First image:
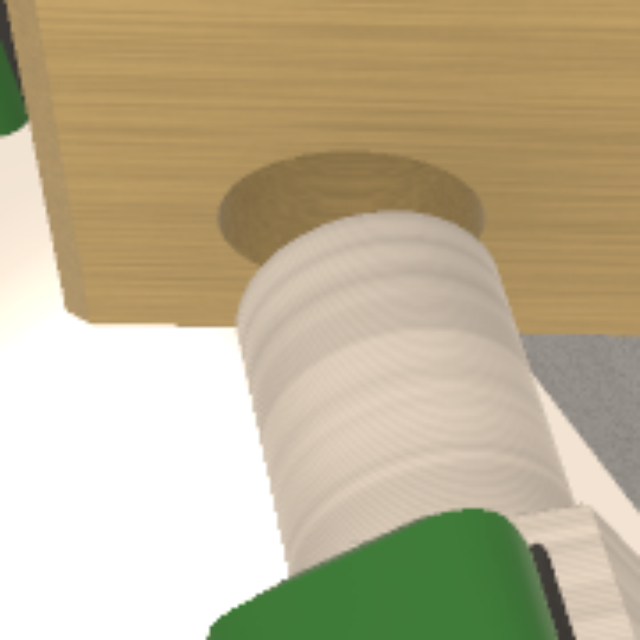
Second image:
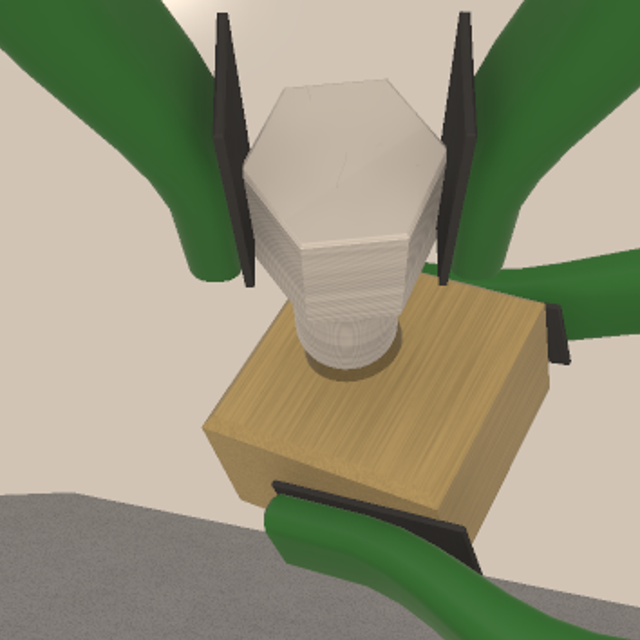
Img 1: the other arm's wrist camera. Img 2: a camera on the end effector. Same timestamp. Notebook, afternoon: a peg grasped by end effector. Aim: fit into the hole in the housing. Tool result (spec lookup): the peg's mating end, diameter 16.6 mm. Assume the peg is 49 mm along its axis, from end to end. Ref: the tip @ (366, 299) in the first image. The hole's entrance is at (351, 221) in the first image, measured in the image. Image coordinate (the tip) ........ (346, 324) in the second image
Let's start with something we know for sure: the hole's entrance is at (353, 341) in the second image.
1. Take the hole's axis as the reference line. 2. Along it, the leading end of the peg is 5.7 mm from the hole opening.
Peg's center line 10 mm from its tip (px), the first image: (398, 418)
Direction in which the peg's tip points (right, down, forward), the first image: [-0.20, -0.75, 0.63]
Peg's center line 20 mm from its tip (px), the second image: (346, 269)
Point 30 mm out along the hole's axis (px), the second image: (315, 212)
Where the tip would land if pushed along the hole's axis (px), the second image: (353, 346)
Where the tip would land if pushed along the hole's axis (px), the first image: (365, 218)
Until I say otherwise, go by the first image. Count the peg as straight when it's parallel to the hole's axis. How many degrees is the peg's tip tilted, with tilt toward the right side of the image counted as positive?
-10.9°
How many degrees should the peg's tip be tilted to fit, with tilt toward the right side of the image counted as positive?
10.9°
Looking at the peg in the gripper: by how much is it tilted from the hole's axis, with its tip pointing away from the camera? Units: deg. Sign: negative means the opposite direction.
17.1
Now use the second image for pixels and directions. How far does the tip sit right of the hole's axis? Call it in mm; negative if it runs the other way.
-0.2
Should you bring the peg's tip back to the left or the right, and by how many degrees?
The right, 6.4°
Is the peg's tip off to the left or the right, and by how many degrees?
The left, 6.4°
